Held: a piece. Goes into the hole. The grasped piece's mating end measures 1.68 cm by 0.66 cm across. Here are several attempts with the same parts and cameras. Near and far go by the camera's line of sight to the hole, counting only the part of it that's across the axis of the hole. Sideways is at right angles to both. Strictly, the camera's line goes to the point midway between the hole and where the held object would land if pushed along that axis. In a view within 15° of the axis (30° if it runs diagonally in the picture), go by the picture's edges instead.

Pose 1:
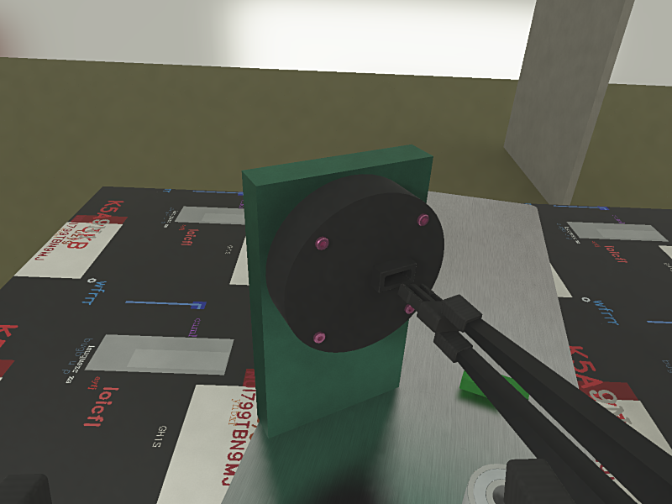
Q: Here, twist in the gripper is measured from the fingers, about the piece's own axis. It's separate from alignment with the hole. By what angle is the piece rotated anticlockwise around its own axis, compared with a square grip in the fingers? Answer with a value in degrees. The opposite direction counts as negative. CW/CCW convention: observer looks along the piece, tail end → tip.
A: -15
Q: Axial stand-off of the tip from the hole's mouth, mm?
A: 7.5 mm

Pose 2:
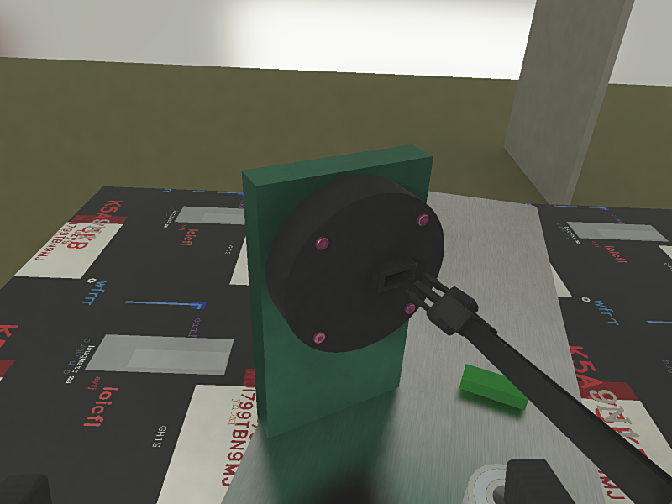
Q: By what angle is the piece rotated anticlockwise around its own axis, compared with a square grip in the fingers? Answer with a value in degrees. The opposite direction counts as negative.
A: -18
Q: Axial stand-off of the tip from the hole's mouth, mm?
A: 9.6 mm

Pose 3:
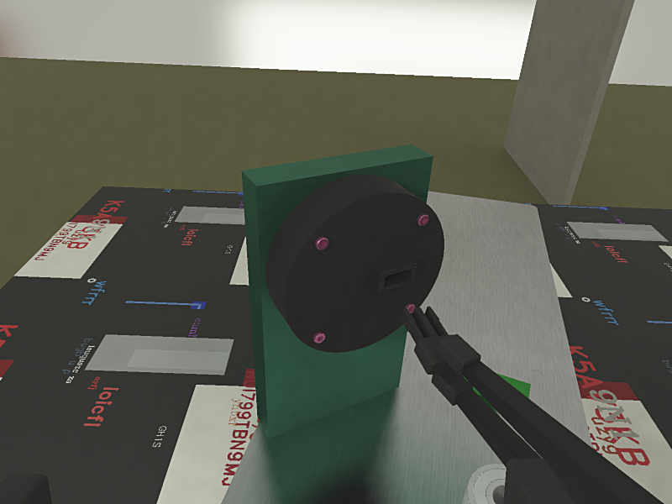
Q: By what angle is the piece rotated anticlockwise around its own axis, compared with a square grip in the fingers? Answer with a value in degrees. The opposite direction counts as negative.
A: -6
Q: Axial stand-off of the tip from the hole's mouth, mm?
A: 24.3 mm

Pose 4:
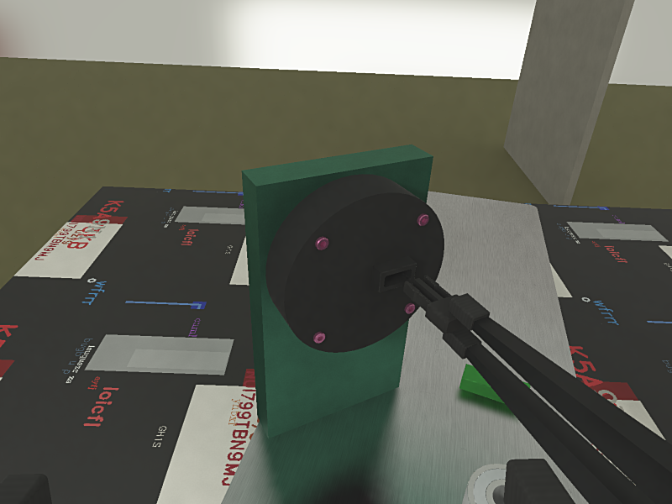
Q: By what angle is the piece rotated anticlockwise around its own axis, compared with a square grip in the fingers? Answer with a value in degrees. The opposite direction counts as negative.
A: -2
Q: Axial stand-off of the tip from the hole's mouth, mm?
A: 7.8 mm

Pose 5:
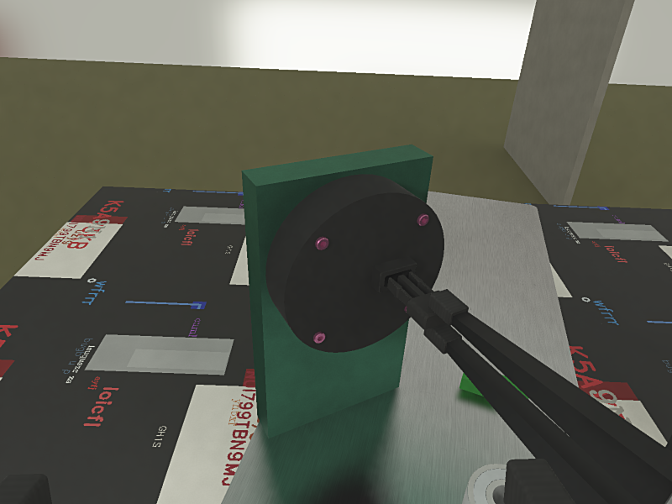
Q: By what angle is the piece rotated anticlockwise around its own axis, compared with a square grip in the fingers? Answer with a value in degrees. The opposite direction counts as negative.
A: 0
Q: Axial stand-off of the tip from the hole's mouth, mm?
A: 1.6 mm

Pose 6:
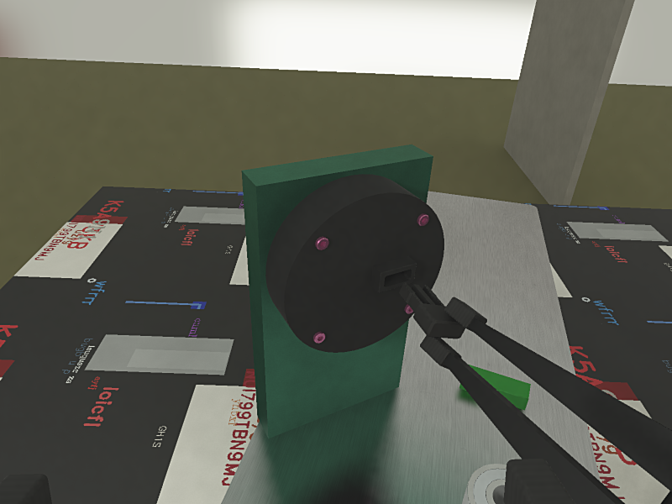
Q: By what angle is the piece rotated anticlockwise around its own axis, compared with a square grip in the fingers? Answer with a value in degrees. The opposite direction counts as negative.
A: 18
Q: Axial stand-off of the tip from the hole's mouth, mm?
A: 12.0 mm
